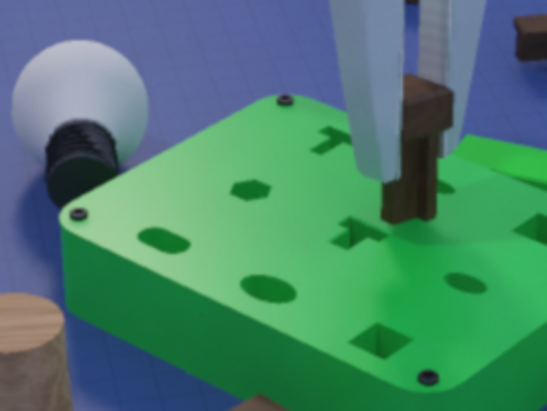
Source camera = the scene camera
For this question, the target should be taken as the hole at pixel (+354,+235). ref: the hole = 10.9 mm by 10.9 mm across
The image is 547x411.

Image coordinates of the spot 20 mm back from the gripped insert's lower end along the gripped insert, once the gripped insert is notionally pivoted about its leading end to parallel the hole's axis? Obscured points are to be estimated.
(406, 136)
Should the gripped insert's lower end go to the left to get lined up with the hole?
yes
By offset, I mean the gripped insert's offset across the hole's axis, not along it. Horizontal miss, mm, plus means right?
10.5 mm
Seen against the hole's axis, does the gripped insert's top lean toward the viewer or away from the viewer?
away
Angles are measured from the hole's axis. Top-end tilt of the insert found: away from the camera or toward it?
The top end is tilted 9° away from the camera.
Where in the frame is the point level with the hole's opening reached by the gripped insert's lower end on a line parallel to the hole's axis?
(403, 223)
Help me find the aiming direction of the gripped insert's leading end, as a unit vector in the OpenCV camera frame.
[0.00, 0.91, 0.42]
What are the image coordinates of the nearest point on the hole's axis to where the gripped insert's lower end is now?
(354, 230)
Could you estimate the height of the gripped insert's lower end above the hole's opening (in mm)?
1.1
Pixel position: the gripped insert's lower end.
(403, 218)
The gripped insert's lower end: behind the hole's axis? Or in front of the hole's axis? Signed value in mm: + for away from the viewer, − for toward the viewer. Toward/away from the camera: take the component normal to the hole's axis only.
5.5
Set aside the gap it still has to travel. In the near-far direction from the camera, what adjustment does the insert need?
Move it nearer the camera.
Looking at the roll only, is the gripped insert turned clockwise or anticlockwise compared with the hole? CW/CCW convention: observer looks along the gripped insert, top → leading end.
clockwise
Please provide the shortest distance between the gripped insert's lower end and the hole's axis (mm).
11.8
